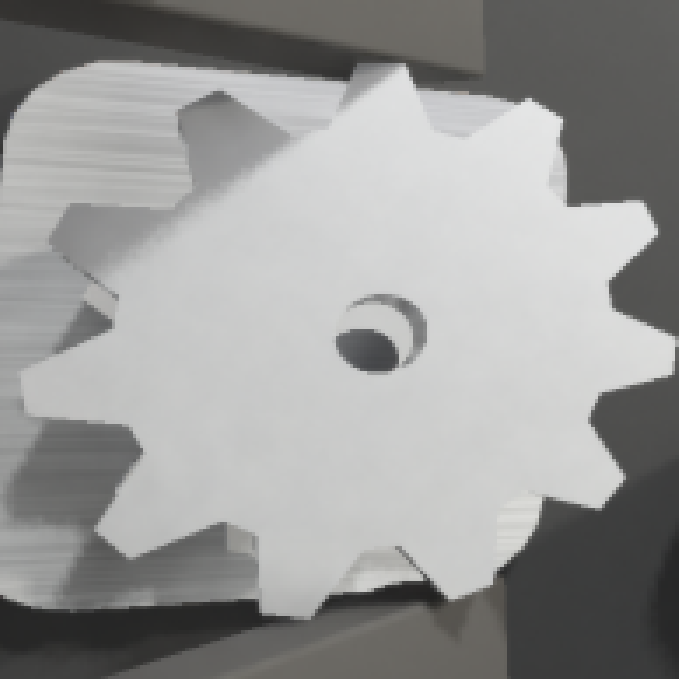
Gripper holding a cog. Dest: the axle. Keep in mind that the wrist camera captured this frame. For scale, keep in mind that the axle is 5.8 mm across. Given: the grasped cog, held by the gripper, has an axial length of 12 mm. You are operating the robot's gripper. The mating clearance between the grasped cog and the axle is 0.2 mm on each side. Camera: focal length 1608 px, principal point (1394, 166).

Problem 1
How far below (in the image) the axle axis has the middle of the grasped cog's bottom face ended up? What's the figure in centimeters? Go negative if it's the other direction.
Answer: -0.19
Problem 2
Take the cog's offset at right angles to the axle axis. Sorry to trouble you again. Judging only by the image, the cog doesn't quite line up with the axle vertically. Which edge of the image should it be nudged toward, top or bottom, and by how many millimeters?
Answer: Bottom, 1.9 mm
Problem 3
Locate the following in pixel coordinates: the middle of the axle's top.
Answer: (360, 361)
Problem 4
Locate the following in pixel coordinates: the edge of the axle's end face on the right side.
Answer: (399, 361)
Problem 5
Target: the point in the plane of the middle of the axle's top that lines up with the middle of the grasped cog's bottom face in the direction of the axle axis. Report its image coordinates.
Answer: (360, 340)
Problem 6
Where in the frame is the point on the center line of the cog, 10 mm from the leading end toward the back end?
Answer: (380, 334)
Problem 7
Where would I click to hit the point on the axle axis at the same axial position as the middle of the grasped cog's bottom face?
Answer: (370, 361)
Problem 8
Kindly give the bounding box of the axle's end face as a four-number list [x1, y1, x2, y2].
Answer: [321, 328, 399, 394]
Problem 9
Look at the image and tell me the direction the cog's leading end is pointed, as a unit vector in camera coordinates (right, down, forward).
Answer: [-0.59, 0.13, 0.80]
